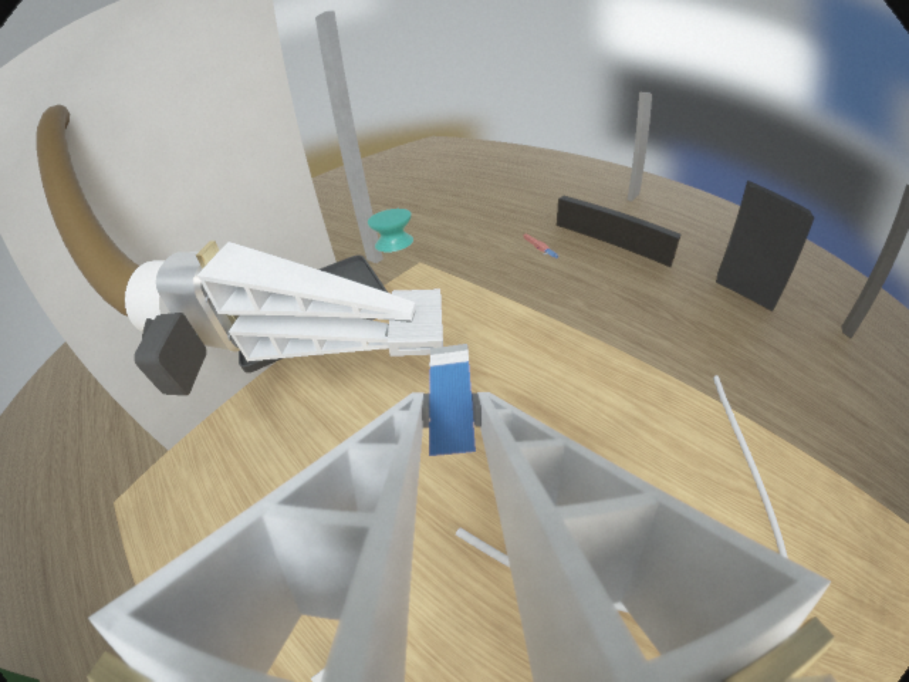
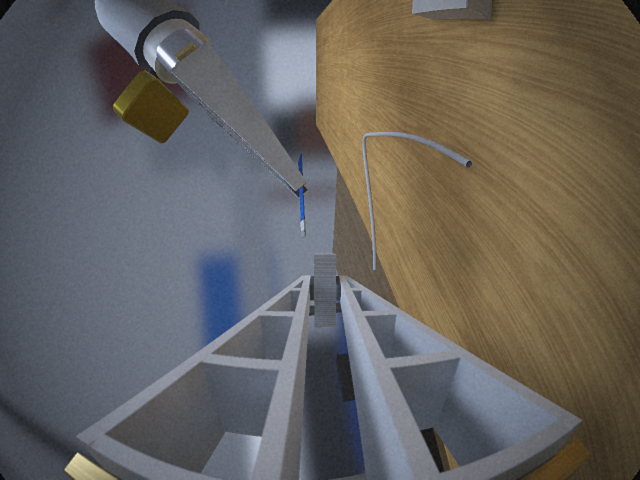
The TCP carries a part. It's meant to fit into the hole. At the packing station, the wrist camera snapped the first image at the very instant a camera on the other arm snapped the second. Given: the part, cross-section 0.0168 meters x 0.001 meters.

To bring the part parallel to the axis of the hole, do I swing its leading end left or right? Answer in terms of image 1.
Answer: Left
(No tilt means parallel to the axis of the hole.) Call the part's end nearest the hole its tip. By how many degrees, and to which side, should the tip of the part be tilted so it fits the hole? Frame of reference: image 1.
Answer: 2° to the left
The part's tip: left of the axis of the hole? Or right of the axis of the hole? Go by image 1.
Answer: Right
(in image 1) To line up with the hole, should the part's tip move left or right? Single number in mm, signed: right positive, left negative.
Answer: -15.6
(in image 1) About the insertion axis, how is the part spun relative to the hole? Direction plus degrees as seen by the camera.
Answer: CCW 11°
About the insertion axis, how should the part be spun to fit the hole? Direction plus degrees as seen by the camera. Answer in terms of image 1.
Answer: CW 11°
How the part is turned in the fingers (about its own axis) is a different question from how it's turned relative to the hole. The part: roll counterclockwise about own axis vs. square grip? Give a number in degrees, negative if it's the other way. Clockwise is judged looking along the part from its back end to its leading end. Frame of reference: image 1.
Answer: 11
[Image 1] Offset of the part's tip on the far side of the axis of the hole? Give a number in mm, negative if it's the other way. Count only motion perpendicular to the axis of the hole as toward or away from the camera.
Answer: -13.0
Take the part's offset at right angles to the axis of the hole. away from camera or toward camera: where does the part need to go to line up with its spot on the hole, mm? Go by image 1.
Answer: away from camera, 13.0 mm
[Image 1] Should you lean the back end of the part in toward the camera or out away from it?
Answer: away
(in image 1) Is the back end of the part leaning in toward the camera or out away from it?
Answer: toward
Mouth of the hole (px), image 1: (415, 348)
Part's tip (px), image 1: (448, 346)
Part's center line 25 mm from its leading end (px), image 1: (450, 392)
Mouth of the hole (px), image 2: (324, 253)
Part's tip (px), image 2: (303, 236)
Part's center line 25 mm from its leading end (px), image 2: (301, 197)
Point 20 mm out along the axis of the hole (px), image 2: (324, 218)
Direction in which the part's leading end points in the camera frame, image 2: [0.05, 1.00, 0.01]
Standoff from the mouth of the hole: 10.4 mm
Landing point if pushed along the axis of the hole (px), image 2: (303, 253)
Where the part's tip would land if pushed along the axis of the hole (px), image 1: (447, 329)
